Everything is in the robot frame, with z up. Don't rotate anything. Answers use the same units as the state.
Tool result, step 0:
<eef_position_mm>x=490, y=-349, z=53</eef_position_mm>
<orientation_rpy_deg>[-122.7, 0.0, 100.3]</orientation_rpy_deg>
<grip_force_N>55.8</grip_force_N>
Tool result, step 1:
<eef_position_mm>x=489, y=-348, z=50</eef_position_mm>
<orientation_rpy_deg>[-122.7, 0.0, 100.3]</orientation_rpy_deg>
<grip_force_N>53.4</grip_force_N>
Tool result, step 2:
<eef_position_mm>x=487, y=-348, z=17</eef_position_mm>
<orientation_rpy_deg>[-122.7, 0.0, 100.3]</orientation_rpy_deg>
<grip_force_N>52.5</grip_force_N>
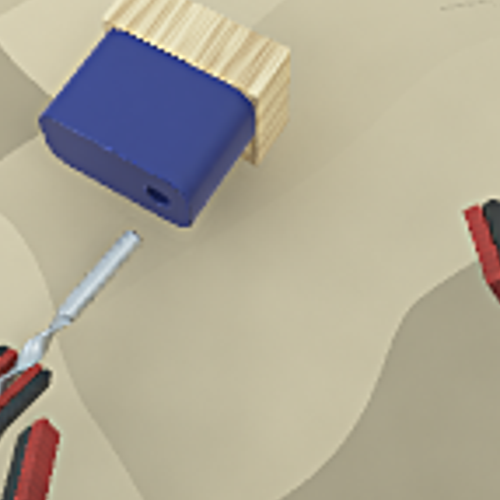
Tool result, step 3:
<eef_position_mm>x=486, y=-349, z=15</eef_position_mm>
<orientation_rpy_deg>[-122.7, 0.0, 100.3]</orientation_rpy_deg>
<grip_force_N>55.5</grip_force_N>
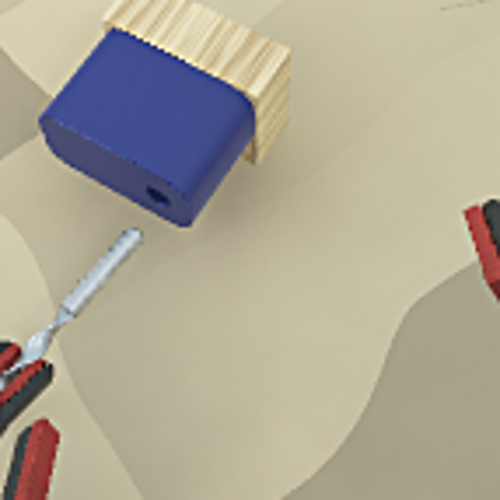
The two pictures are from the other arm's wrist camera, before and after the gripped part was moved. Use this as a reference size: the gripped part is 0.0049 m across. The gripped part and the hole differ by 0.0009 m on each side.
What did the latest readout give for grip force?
55.5 N
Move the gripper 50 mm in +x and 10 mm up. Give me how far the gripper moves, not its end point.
x=50, y=0, z=10
